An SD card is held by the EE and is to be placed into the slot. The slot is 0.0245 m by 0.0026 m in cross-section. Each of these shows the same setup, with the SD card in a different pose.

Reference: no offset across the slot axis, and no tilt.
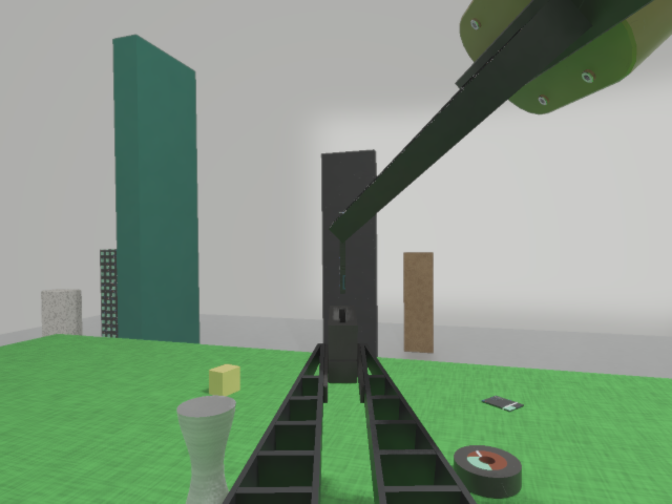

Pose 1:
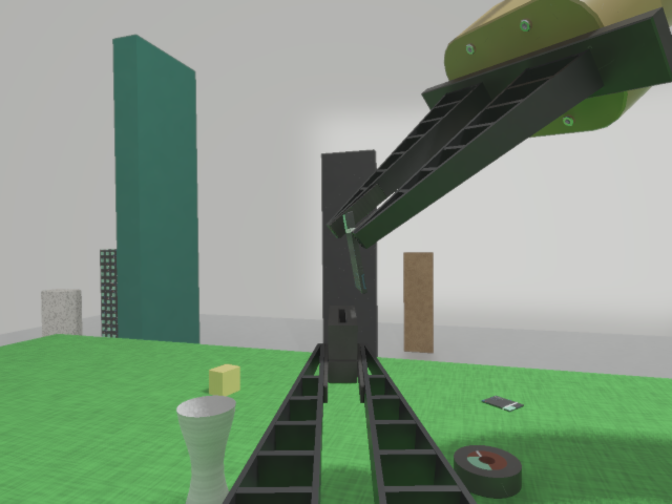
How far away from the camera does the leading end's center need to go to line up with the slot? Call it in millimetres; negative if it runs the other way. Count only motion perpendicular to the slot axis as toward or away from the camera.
4.2
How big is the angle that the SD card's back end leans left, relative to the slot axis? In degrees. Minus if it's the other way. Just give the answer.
10.3
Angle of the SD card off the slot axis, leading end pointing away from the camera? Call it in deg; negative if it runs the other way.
-3.0
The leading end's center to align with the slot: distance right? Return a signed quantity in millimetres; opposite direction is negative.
-7.9

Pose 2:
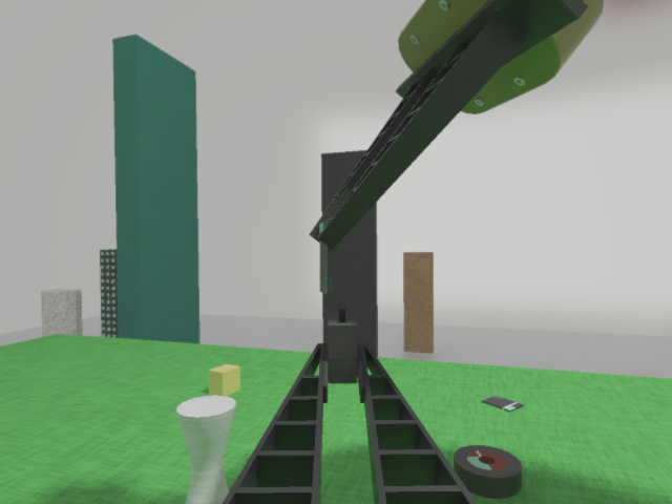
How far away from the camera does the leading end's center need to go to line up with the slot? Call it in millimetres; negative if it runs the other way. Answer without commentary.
-7.8
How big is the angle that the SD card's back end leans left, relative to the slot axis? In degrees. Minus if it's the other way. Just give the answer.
-0.5
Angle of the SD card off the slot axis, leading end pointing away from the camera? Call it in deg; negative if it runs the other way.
-8.3
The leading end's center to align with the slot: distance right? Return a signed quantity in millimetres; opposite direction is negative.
7.3
